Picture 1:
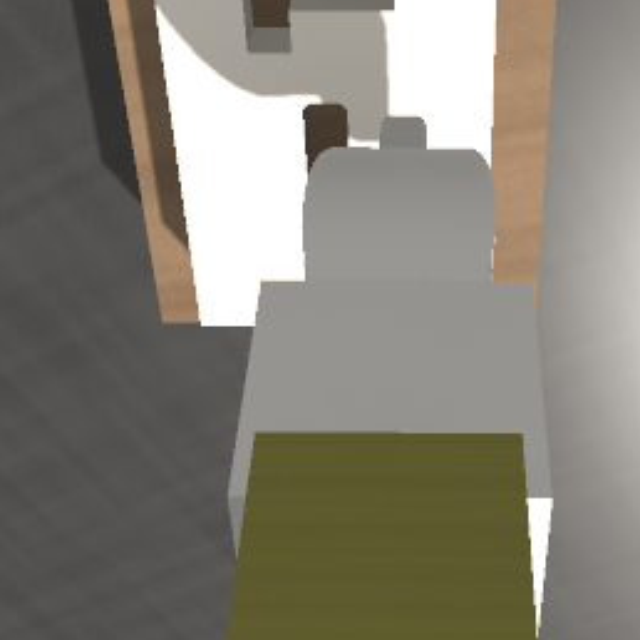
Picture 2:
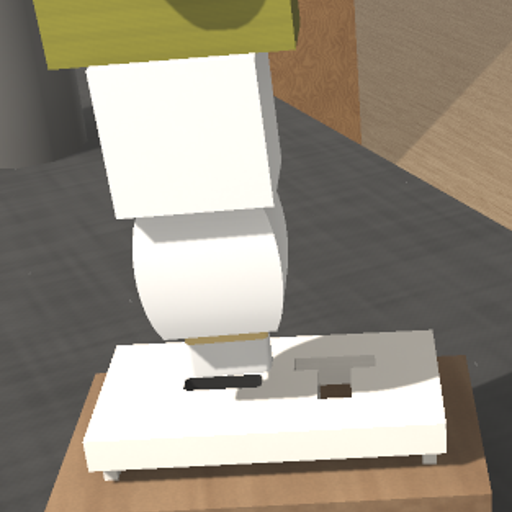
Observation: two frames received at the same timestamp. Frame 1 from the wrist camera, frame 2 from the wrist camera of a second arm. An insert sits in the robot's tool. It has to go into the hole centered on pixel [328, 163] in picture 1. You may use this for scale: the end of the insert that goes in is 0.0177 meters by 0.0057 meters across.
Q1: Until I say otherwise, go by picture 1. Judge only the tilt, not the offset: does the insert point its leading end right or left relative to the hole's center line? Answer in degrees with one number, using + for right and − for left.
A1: 0
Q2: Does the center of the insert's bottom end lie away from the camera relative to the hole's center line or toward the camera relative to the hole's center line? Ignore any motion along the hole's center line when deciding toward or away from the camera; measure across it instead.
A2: toward
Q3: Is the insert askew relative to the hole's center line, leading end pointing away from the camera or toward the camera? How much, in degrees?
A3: toward, 2 deg
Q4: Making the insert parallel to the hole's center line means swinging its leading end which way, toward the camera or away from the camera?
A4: away
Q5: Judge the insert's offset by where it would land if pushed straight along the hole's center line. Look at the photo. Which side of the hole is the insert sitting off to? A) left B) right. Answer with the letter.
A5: B
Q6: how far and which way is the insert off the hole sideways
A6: 10 mm right
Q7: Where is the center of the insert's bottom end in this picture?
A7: [403, 172]
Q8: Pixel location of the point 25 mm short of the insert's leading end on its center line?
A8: [400, 294]
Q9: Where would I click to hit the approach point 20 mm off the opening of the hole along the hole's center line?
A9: [319, 246]
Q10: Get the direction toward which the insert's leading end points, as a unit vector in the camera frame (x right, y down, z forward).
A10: [0.01, -0.68, 0.74]
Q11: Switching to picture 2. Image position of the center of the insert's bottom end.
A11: [232, 369]
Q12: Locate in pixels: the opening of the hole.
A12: [223, 382]
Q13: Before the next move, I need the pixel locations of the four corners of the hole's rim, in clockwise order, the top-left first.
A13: [185, 377], [263, 374], [261, 387], [182, 391]
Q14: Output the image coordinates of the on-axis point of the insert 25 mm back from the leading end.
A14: [215, 264]
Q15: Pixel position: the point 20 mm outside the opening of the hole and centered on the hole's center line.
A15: [213, 304]
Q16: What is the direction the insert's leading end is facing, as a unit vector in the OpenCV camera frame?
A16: [0.07, 0.87, 0.49]
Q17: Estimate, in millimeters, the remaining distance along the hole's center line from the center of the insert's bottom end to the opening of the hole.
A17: 9 mm
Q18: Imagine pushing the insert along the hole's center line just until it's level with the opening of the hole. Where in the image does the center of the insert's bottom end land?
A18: [237, 405]
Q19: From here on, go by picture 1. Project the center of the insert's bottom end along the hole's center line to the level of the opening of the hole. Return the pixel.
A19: [404, 136]
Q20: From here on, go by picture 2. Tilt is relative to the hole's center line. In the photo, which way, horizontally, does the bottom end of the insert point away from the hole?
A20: Right
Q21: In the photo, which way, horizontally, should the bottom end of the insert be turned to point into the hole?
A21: Left
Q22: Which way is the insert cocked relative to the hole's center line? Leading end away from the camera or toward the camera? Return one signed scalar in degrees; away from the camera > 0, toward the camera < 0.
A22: -1
